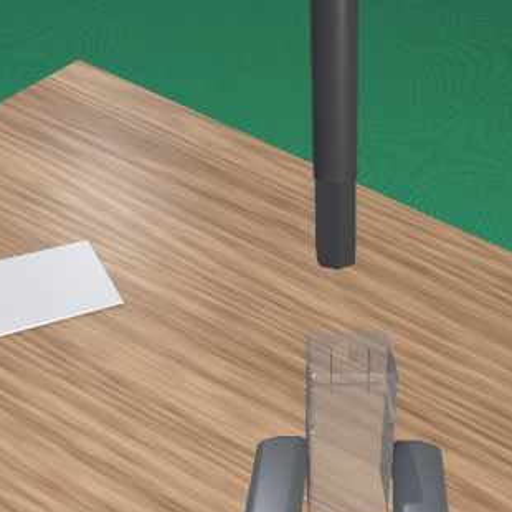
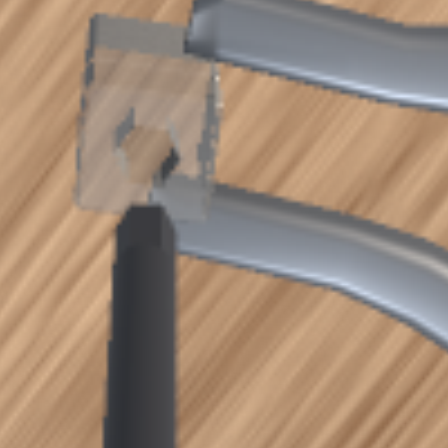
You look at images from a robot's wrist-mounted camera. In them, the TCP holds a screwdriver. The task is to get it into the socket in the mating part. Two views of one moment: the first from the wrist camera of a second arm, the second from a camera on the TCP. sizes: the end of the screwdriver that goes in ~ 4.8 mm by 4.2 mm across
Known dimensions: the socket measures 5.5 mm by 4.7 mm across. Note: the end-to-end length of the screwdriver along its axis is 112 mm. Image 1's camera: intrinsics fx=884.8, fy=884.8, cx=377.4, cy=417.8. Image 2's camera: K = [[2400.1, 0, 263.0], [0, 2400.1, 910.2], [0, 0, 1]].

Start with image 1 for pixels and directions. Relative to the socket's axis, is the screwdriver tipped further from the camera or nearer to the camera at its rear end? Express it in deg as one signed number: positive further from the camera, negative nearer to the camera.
1
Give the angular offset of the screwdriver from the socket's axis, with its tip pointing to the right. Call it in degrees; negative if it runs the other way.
1
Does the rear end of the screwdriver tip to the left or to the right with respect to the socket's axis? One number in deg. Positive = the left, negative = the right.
1
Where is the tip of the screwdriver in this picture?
[335, 262]
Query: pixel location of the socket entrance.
[350, 351]
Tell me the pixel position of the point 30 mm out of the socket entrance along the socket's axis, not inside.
[359, 97]
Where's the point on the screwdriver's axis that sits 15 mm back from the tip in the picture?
[334, 128]
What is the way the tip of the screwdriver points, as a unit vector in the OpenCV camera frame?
[-0.02, 0.84, 0.54]
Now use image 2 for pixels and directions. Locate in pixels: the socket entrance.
[147, 156]
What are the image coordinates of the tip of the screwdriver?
[145, 228]
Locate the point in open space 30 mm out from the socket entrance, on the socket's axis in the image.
[150, 283]
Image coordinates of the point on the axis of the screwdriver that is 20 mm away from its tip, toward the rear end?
[143, 325]
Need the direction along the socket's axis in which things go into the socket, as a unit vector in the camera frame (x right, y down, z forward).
[-0.05, -0.56, 0.83]
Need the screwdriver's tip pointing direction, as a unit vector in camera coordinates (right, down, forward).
[-0.03, -0.58, 0.81]
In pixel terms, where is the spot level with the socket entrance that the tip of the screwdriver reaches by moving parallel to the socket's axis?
[145, 181]
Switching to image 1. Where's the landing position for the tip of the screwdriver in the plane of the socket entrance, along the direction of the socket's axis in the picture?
[333, 351]
